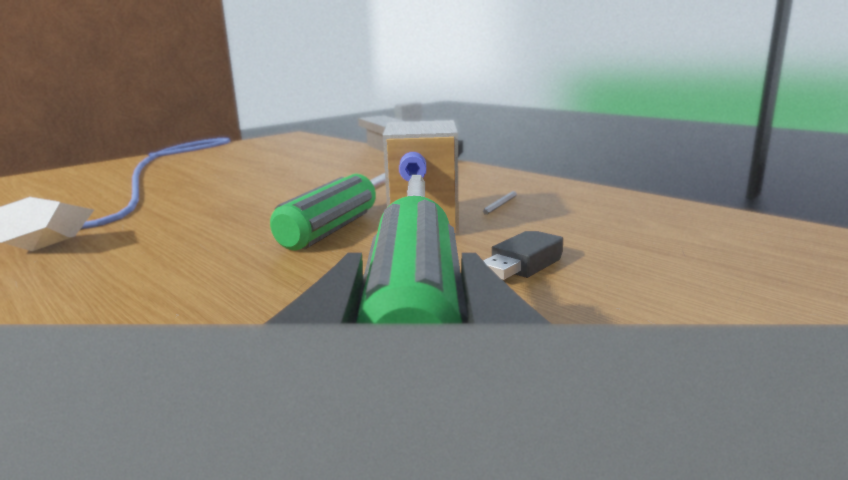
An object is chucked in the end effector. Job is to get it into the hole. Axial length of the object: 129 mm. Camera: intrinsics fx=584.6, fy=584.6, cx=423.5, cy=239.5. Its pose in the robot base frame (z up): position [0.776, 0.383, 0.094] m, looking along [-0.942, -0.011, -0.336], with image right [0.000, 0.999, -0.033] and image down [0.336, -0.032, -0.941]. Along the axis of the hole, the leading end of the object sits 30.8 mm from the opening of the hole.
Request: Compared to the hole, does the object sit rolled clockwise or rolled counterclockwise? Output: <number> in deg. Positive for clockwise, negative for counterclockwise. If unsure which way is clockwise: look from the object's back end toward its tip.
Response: 2
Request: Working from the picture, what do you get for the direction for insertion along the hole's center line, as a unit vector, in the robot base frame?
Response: [-1.00, 0.00, 0.00]
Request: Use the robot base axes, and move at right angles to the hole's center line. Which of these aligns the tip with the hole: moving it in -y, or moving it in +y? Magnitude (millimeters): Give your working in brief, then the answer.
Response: Move right ≈ -2.2 mm, along [0.00, 1.00, -0.03]
Move down in the image ≈ 1.9 mm, along [0.00, -0.03, -1.00]
y: -2.2 × 1.0 + 1.9 × -0.03 = -2.3 mm
So: -y, 2.3 mm
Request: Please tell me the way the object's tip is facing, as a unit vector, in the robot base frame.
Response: [-1.00, 0.00, 0.00]
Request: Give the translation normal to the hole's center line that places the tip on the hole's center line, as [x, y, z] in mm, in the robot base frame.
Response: [0.0, -2.3, -1.8]
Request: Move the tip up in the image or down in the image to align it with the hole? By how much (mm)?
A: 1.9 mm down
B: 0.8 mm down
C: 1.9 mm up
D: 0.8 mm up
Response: A
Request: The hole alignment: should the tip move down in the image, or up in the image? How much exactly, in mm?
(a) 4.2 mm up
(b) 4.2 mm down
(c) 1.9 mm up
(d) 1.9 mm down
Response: d
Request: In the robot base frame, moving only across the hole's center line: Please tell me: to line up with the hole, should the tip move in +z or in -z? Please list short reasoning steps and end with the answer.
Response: Move right ≈ -2.2 mm, along [0.00, 1.00, -0.03]
Move down in the image ≈ 1.9 mm, along [0.00, -0.03, -1.00]
z: -2.2 × -0.03 + 1.9 × -1.0 = -1.8 mm
So: -z
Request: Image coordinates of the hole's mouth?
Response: (412, 169)
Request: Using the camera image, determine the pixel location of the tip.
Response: (416, 181)
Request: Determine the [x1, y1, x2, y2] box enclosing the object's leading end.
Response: [409, 174, 424, 188]
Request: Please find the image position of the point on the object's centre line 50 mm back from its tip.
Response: (414, 219)
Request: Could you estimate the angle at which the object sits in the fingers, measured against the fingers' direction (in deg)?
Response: 0°
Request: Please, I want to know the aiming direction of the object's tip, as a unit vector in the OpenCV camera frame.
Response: [0.00, -0.34, 0.94]
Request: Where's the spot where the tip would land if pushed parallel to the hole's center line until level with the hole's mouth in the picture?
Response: (417, 165)
